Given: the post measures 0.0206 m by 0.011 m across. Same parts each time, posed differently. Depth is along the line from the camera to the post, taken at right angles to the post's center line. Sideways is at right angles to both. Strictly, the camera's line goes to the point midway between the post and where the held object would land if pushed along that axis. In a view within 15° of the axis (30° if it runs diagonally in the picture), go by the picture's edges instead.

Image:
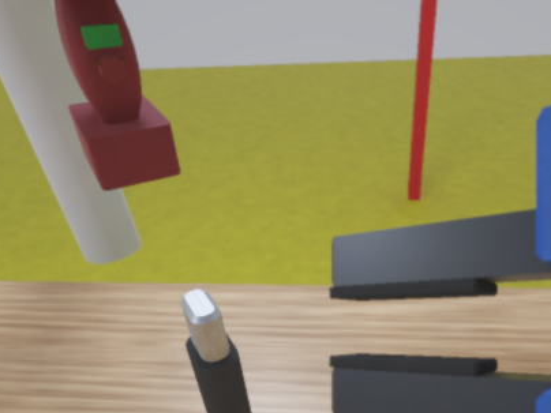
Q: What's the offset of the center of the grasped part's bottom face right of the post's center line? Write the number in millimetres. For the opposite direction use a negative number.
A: -7.7

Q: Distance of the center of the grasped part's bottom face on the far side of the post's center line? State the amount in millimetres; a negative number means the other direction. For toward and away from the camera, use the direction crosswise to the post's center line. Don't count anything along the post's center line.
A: -15.8

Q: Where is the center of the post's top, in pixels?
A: [199, 302]

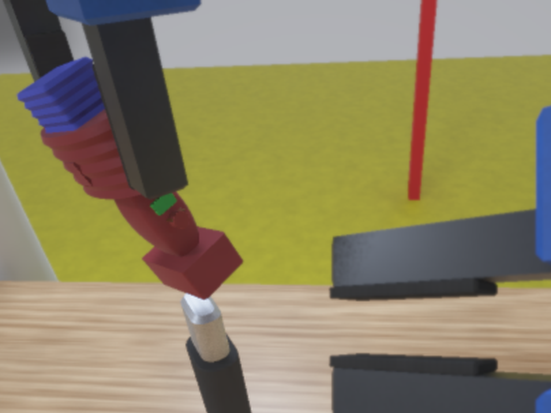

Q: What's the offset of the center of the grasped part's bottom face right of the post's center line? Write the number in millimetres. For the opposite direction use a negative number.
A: 3.6

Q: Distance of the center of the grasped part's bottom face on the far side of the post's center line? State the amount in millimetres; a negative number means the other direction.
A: -5.9

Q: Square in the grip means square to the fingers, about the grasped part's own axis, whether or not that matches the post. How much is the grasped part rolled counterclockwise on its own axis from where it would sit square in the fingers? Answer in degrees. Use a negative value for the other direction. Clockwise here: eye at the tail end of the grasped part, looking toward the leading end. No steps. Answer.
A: 10

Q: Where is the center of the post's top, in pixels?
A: [199, 302]

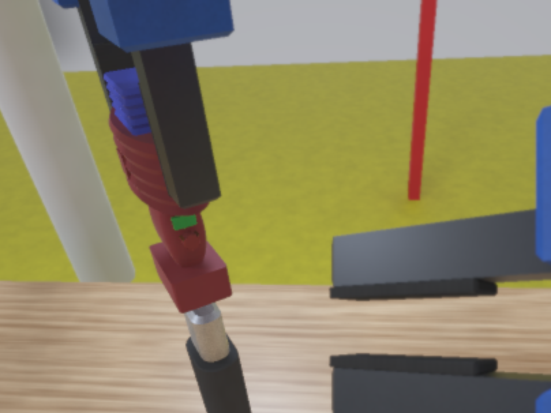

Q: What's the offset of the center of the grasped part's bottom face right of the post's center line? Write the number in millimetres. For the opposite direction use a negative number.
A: 0.0

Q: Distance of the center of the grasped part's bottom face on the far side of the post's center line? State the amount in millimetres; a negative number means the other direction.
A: 0.0

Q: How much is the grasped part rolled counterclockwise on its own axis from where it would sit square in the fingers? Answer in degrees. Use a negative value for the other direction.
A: 0

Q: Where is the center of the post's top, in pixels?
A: [199, 302]

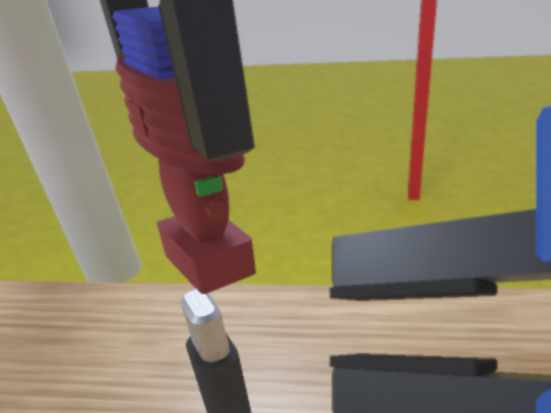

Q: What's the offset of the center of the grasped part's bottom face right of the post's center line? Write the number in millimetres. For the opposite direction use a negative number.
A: 6.4

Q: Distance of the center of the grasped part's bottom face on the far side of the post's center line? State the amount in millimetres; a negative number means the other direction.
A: -13.0

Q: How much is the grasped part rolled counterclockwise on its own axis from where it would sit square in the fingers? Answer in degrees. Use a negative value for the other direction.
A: 6

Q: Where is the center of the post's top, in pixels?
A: [199, 302]

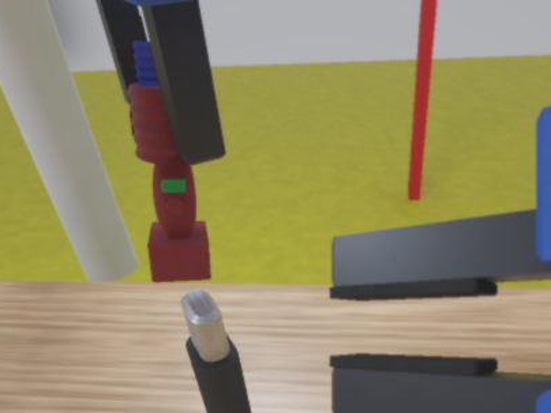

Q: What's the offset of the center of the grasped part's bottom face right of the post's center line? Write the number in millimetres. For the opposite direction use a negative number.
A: -2.4

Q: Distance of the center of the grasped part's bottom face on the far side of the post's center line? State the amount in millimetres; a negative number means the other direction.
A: 3.7

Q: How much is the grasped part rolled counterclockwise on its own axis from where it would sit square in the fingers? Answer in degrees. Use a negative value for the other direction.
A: -16

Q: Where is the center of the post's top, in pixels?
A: [199, 302]

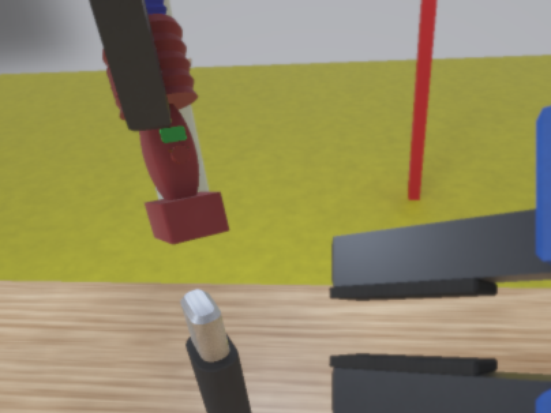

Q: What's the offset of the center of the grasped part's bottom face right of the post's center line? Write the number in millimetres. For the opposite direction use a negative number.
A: 2.9

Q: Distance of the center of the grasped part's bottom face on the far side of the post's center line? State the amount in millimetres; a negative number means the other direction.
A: 0.2

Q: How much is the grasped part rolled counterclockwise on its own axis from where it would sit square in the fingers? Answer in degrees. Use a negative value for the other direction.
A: 19

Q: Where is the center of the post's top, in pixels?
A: [199, 302]
